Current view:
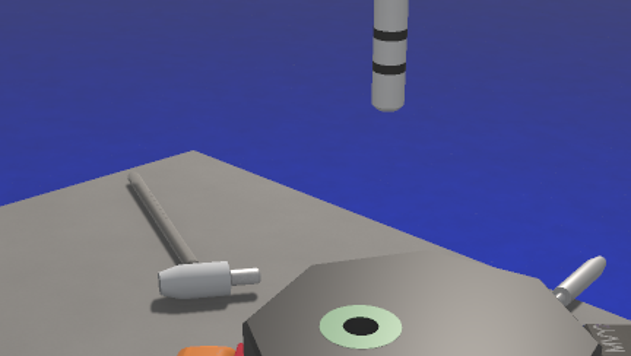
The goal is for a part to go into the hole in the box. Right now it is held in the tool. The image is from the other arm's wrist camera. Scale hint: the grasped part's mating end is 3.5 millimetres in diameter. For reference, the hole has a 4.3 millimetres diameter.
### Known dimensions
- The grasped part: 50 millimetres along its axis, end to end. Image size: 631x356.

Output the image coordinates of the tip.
(387, 107)
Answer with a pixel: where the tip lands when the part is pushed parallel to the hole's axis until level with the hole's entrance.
(379, 311)
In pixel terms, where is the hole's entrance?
(360, 326)
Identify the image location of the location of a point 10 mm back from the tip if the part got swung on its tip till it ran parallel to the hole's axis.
(391, 14)
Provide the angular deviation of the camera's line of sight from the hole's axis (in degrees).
58°
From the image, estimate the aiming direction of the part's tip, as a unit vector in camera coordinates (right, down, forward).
[-0.02, 0.84, 0.55]
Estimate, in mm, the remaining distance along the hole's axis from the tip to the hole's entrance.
25.6 mm
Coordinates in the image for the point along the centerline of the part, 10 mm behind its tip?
(390, 14)
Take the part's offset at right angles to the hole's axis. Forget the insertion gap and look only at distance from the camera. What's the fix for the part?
Move it toward the camera.
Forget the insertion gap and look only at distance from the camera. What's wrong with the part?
Too far from the camera.
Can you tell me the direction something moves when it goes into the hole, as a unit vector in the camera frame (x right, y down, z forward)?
[-0.03, 0.84, 0.55]
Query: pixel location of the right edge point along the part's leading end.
(399, 108)
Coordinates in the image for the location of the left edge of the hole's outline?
(342, 325)
